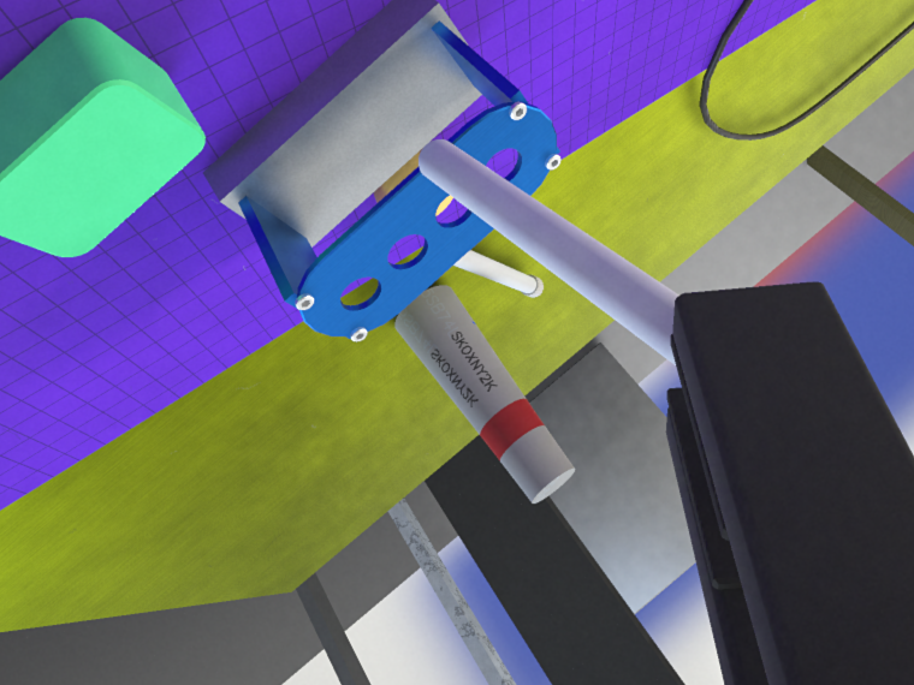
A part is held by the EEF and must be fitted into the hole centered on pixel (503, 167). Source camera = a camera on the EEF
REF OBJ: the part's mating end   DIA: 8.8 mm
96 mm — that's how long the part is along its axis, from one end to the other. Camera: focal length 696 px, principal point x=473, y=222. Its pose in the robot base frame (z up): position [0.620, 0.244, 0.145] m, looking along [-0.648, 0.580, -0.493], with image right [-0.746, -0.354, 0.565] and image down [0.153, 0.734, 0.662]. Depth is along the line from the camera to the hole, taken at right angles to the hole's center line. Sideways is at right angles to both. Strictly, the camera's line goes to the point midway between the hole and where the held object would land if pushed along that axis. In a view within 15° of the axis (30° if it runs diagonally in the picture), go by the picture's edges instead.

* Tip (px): x=434, y=156
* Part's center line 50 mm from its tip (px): x=602, y=276
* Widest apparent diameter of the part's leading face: 37 px
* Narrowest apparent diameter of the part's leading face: 28 px
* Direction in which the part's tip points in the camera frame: [-0.59, -0.46, 0.67]
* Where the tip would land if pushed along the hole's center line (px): x=422, y=142
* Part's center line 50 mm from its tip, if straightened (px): x=570, y=315

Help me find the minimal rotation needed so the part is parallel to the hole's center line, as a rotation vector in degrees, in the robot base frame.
[-8, 5, 2]

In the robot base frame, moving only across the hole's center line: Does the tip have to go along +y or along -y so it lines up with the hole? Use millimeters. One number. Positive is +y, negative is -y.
6

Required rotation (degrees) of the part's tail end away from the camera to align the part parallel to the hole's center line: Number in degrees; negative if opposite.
1

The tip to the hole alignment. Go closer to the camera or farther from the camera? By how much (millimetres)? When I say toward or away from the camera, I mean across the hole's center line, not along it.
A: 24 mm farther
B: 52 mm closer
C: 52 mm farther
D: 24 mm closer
A

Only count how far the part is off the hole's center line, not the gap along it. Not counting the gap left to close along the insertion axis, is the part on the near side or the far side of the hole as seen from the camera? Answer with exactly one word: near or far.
near

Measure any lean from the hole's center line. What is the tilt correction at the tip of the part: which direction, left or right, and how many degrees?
Right, 9°

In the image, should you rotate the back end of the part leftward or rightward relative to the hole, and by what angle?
Leftward, 9°

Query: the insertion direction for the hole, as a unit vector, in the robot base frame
[-0.15, 0.12, -0.98]

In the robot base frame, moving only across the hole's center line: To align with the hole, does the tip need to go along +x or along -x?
-x
